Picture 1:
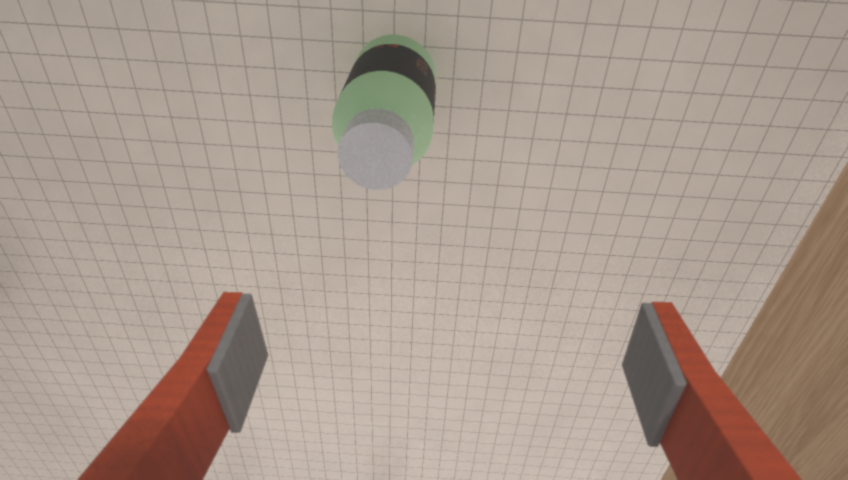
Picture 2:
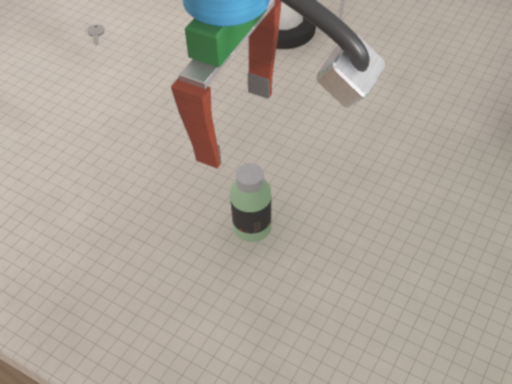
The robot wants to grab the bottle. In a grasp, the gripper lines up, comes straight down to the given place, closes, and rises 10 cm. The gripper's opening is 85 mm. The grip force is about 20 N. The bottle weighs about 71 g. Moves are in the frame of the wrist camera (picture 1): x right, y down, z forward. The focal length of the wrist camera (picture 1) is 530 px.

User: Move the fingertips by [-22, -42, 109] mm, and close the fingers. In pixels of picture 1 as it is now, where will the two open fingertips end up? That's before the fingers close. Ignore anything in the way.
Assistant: [287, 190] and [482, 193]

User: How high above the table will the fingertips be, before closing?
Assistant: 65 mm

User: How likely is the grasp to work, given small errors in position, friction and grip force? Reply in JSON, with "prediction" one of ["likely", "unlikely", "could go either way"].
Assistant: {"prediction": "unlikely"}

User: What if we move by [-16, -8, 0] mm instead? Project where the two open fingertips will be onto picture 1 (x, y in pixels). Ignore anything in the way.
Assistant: [190, 291] and [557, 299]
